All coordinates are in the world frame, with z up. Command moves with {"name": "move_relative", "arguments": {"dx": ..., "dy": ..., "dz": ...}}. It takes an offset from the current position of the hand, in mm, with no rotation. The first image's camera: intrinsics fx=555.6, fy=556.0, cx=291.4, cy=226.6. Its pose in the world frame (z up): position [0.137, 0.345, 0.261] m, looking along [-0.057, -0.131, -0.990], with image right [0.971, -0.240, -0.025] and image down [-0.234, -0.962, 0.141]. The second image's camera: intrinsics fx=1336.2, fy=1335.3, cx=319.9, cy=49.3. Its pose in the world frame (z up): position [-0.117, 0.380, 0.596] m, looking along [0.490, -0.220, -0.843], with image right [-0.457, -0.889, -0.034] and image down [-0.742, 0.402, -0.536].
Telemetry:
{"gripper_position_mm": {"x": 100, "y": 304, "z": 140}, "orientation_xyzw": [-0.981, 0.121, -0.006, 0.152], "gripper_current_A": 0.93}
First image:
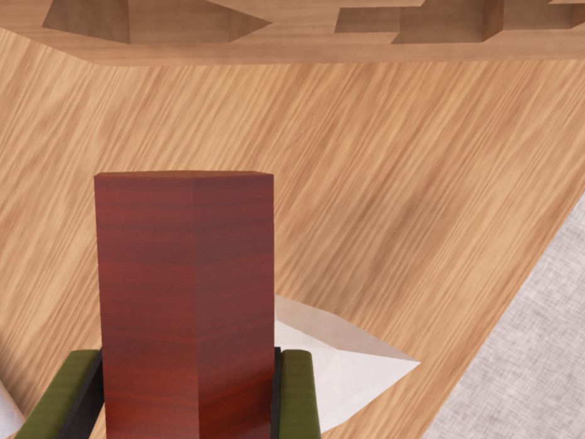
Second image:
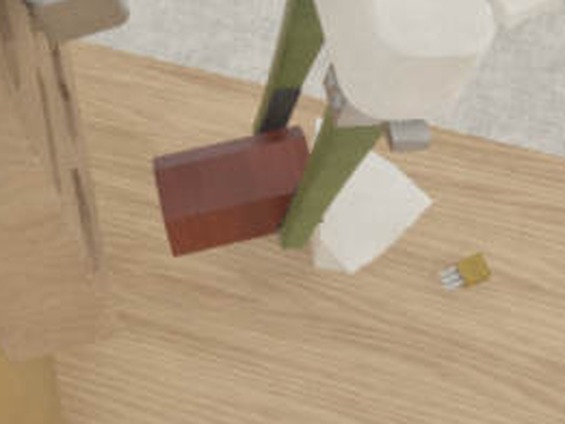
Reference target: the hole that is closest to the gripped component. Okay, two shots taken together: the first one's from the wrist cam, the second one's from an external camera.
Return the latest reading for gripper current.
0.93 A

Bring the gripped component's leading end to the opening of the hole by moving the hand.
{"name": "move_relative", "arguments": {"dx": 4, "dy": 28, "dz": 9}}
